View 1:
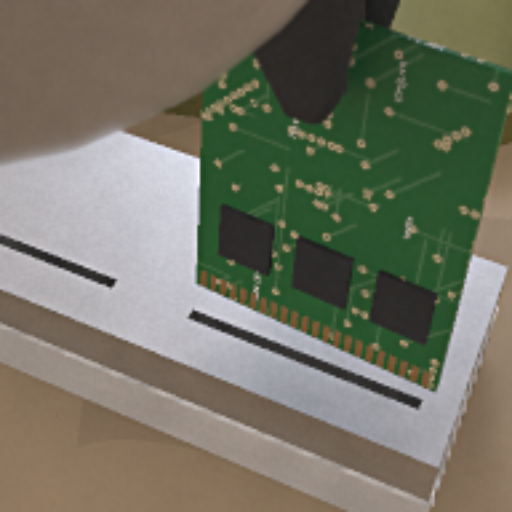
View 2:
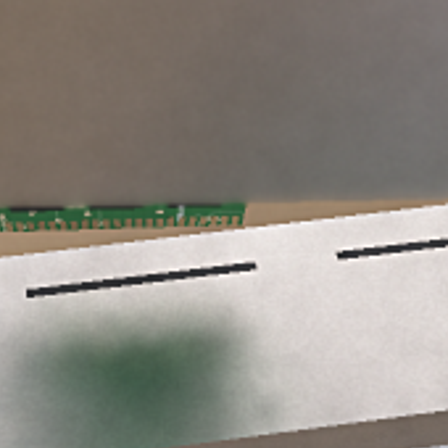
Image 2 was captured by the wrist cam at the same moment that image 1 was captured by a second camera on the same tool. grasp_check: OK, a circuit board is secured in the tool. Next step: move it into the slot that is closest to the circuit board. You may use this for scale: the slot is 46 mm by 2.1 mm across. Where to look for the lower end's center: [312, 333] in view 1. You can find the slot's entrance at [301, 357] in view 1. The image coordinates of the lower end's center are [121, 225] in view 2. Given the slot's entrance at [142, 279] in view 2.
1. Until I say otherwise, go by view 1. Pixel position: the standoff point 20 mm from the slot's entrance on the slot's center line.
[303, 295]
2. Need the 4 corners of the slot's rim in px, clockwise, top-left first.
[192, 309], [422, 399], [418, 409], [187, 318]
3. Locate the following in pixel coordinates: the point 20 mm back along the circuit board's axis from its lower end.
[324, 242]
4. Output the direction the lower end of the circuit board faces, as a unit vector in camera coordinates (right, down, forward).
[-0.13, 0.83, 0.54]
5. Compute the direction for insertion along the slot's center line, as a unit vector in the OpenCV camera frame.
[-0.06, 0.70, 0.71]
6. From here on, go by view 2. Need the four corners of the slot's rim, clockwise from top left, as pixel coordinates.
[25, 289], [255, 261], [257, 269], [25, 298]
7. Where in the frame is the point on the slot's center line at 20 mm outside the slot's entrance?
[137, 214]
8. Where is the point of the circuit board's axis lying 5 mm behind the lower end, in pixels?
[120, 213]
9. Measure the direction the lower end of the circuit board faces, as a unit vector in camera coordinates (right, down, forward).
[-0.01, 0.54, 0.84]
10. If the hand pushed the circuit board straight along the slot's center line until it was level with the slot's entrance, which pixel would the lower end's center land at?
[125, 270]
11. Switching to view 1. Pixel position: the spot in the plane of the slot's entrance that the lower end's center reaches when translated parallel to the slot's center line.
[310, 376]
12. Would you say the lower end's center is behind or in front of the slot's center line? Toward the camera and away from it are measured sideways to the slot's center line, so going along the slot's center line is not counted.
in front
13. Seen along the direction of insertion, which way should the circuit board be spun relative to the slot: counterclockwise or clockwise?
It should be spun counterclockwise.
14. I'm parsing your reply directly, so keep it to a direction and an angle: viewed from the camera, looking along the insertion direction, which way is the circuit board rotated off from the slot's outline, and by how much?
clockwise 5°
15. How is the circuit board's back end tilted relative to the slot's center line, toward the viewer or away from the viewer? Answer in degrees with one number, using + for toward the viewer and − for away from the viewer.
-12
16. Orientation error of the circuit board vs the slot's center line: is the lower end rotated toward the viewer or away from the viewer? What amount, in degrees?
12° toward
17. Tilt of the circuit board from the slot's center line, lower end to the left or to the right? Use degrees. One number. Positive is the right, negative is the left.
-4
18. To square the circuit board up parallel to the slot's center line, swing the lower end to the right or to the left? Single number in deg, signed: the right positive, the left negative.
+4
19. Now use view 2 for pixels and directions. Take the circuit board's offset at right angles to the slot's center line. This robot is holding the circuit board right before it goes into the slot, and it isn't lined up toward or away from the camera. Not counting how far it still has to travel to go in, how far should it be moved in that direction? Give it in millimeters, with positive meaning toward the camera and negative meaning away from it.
+2.7 mm
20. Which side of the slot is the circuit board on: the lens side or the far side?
the far side
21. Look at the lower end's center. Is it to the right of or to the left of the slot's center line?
left
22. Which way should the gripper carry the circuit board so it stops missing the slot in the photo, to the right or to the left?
It should carry it to the right.
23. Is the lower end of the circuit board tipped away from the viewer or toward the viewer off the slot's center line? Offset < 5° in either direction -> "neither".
away
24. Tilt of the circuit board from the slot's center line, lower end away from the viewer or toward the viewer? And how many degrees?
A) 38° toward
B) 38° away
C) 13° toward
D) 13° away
D
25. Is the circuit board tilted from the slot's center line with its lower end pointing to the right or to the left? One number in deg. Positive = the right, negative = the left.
-1
